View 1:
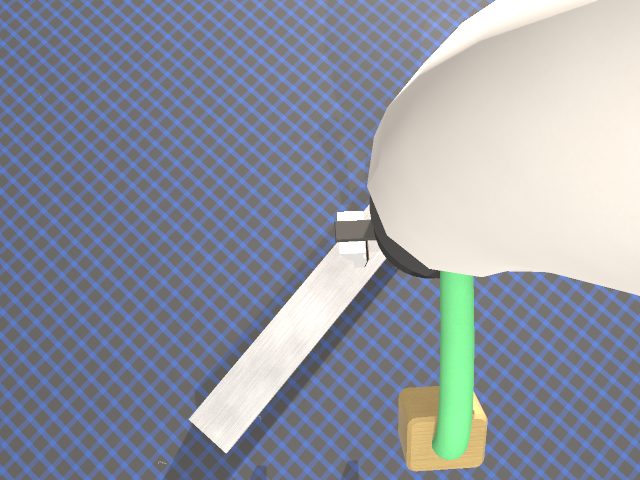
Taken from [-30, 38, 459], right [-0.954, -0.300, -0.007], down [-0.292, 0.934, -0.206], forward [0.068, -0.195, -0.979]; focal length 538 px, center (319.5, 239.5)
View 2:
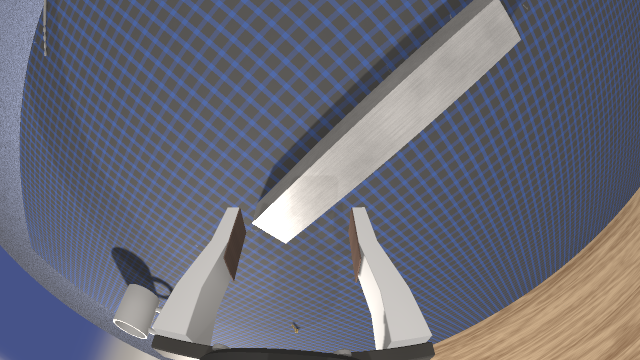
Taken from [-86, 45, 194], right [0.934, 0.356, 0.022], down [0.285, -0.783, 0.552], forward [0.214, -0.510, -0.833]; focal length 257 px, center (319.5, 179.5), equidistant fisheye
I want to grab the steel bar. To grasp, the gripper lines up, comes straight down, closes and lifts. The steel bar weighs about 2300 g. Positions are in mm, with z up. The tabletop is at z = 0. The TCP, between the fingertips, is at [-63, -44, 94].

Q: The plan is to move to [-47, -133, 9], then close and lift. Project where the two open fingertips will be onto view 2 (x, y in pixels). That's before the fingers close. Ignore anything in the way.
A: [260, 228] and [317, 228]

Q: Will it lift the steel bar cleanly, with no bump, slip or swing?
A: No.

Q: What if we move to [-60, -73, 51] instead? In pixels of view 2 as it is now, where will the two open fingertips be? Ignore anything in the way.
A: [252, 209] and [330, 208]

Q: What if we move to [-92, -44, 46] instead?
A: [218, 161] and [301, 160]

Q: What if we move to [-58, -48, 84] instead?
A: [255, 216] and [353, 215]
